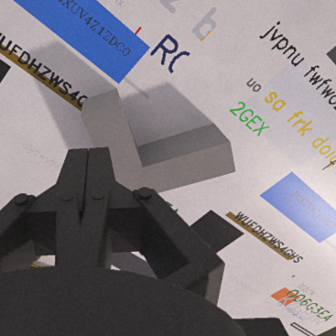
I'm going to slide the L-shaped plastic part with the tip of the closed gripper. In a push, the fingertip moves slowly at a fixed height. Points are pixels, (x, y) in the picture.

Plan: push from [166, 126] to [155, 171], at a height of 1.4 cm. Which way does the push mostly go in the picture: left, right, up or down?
down

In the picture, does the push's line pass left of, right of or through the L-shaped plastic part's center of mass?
Right of it

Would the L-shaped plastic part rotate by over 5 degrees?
Yes.
